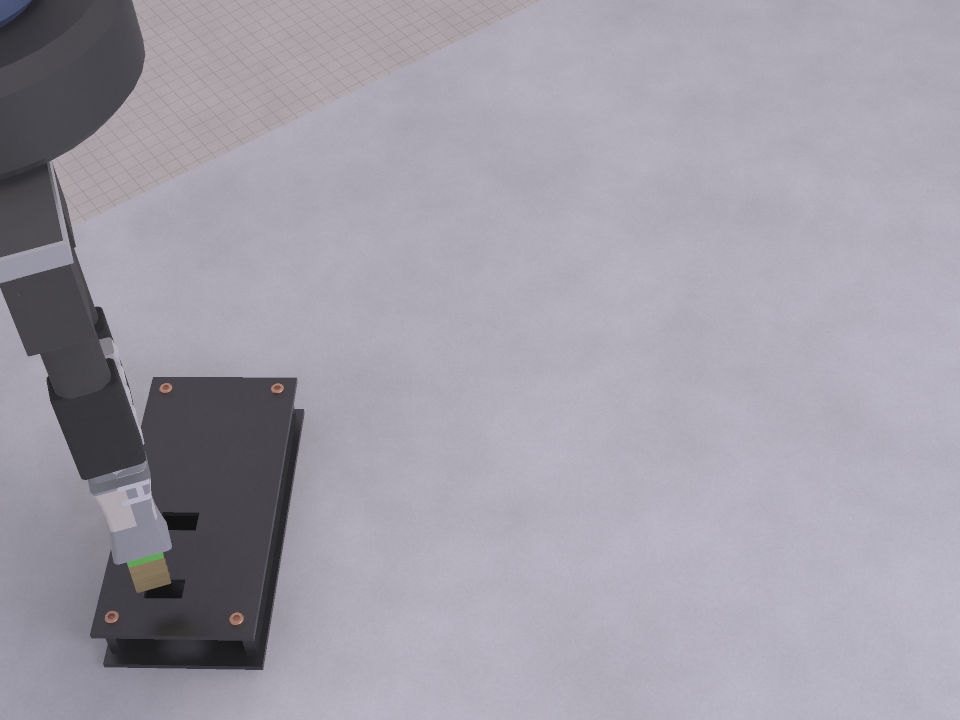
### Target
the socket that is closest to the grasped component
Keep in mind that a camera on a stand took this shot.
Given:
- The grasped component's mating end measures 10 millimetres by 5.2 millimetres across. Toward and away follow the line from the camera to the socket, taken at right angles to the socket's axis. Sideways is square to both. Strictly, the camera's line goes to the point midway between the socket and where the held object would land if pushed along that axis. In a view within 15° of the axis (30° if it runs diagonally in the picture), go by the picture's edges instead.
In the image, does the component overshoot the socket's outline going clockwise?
No.
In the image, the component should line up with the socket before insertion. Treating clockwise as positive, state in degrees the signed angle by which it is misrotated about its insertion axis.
-21°
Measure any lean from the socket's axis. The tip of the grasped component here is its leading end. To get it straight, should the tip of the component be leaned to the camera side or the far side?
Lean it 10° to the far side.
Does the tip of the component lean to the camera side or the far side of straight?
It leans to the camera side, by 10°.
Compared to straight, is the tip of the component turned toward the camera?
Yes
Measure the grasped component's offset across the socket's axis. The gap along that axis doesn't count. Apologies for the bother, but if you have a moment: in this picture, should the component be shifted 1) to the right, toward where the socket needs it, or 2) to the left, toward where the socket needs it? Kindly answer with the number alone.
1
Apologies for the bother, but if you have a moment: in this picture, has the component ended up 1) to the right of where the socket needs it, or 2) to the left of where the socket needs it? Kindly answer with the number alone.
2
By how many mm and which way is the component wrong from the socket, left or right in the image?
2.4 mm left
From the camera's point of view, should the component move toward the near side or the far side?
Toward the far side.
